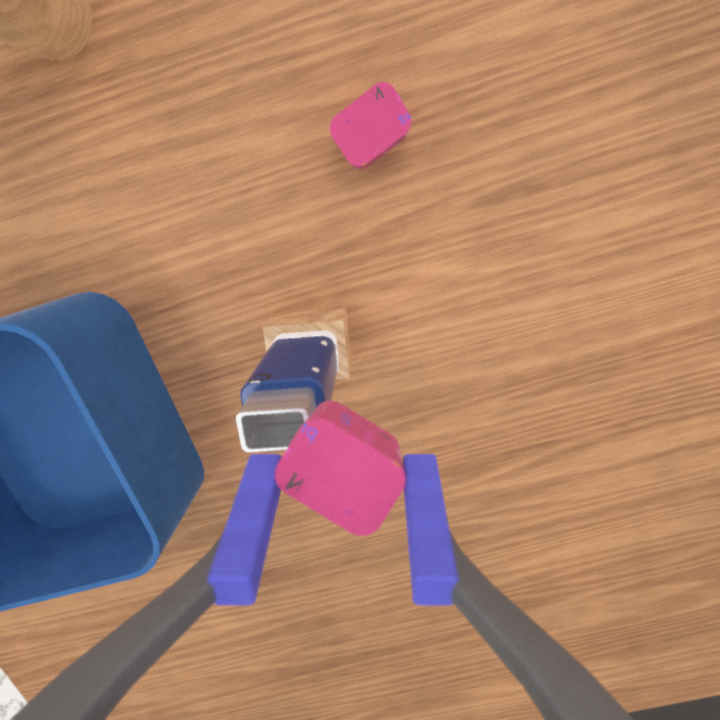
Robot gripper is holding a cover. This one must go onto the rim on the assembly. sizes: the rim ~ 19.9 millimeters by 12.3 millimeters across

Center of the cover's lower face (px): (348, 446)
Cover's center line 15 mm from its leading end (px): (344, 462)
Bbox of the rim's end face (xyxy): [235, 408, 312, 452]
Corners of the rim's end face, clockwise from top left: (235, 413), (306, 408), (312, 447), (242, 452)
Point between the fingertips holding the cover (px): (343, 465)
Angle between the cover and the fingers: 26°
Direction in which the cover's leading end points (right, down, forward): [0.02, -0.03, 1.00]
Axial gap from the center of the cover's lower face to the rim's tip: 3.8 mm
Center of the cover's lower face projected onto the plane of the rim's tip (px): (349, 439)
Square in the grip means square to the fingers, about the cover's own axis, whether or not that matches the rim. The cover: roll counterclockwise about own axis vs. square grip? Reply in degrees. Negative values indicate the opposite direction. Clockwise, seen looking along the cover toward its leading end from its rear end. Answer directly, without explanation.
-31
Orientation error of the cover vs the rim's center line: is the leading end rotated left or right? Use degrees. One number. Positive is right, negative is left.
5
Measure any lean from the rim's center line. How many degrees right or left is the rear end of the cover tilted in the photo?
5° left.
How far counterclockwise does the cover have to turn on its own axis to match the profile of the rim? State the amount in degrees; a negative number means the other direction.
36
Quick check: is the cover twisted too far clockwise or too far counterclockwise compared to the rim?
clockwise
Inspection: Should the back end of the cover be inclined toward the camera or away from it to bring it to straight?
The back end should be inclined 16° away from the camera.
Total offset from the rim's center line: 21.1 mm
